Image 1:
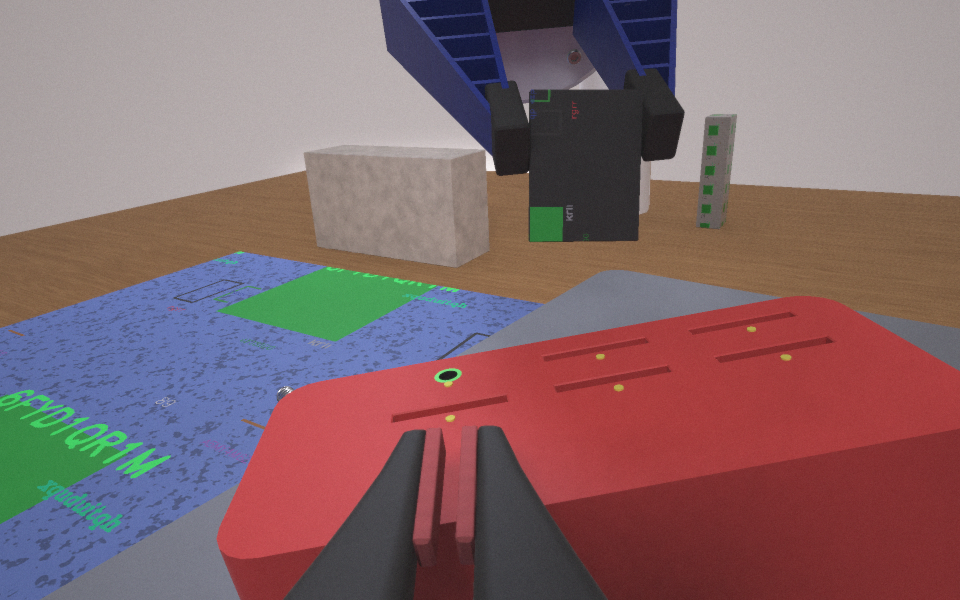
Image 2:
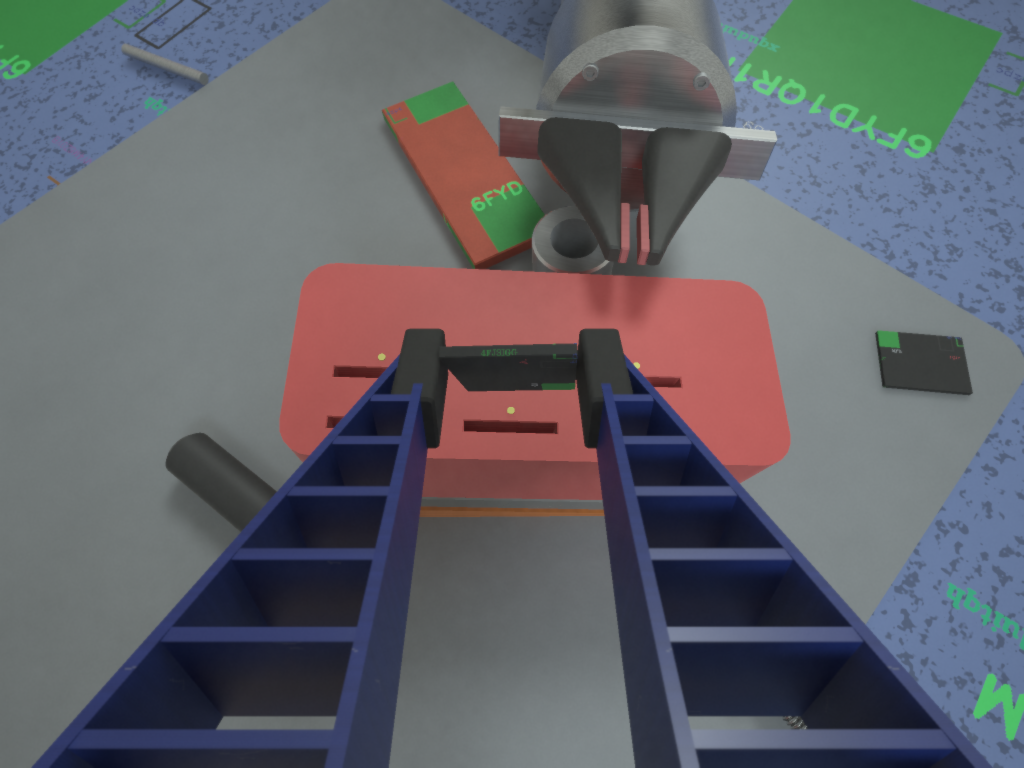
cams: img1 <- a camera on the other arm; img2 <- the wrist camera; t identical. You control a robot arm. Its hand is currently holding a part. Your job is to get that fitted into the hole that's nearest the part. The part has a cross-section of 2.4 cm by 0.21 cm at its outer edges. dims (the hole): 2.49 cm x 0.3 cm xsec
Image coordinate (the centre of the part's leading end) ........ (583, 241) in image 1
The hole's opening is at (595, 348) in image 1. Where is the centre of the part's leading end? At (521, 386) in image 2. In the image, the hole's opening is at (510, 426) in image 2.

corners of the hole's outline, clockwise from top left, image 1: (542, 355), (644, 336), (648, 342), (545, 361)
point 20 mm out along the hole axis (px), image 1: (587, 270)
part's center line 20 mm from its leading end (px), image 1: (584, 148)
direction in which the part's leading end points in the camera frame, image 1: [0.01, 0.99, 0.15]
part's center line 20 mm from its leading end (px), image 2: (513, 366)
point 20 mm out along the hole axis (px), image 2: (517, 398)
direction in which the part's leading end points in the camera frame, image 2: [0.09, 0.20, 0.98]
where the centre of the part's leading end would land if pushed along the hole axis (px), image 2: (512, 426)
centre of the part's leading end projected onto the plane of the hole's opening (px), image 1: (594, 349)
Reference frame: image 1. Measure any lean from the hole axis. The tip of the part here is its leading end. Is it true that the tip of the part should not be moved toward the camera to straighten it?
Yes
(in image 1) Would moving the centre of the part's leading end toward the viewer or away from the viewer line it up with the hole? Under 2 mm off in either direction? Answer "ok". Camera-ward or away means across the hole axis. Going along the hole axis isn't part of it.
ok
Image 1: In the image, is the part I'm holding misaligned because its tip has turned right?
No
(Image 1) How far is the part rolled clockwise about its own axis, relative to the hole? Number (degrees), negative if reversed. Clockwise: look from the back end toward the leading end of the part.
0
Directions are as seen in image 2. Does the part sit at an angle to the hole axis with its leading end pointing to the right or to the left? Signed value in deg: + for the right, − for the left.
7
